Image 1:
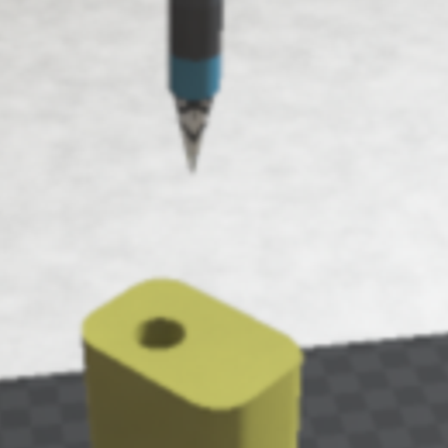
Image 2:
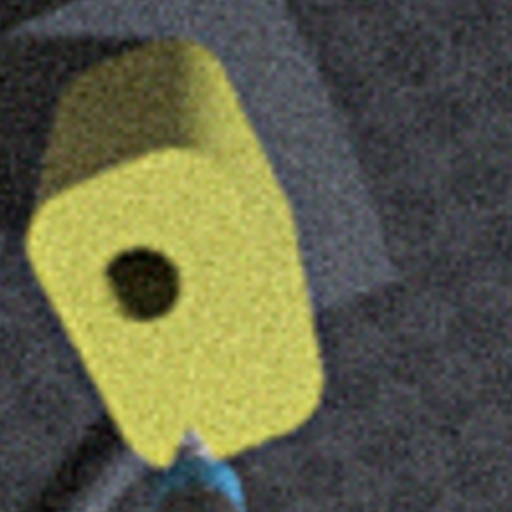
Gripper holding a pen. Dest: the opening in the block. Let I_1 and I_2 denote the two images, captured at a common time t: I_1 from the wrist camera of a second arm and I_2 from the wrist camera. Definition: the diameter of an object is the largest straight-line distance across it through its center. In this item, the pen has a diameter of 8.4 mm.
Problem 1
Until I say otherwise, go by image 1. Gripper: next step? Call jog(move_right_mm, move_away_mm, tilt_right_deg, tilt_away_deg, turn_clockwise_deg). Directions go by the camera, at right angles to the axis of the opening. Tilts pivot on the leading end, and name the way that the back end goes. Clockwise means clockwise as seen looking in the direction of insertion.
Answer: jog(-6.5, 1.7, -2, -1, 0)
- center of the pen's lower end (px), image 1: (192, 172)
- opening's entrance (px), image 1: (159, 333)
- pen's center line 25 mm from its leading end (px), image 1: (195, 23)
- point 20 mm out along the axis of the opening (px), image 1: (155, 239)
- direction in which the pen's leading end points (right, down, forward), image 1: [-0.01, 0.72, 0.70]
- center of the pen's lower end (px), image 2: (189, 430)
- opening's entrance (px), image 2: (141, 285)
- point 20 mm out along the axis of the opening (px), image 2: (138, 346)
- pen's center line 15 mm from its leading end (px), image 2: (195, 495)
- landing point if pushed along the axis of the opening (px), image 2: (187, 315)
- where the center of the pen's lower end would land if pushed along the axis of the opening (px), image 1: (195, 338)
